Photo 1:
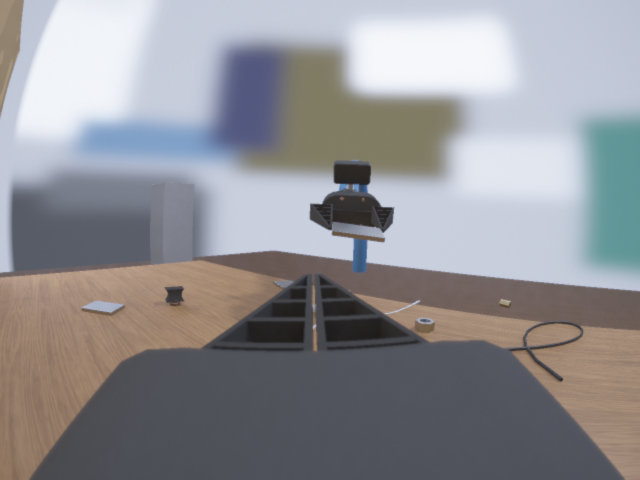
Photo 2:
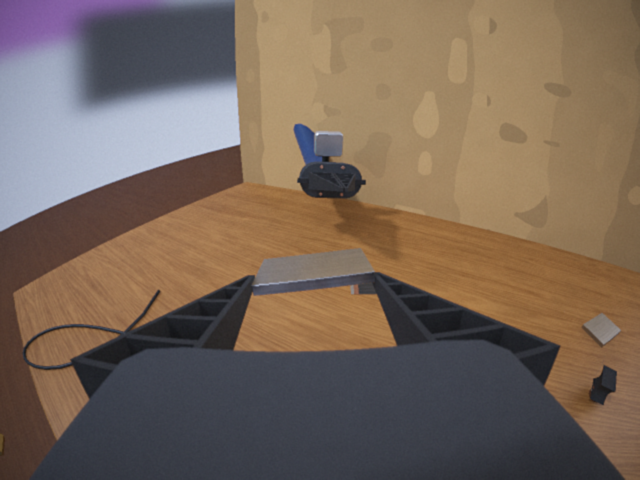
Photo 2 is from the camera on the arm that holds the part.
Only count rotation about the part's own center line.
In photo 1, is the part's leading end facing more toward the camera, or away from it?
toward
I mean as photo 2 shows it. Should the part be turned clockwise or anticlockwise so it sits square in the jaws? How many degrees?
5.5° clockwise
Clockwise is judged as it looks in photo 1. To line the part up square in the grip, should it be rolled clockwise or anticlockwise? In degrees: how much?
5.5° anticlockwise
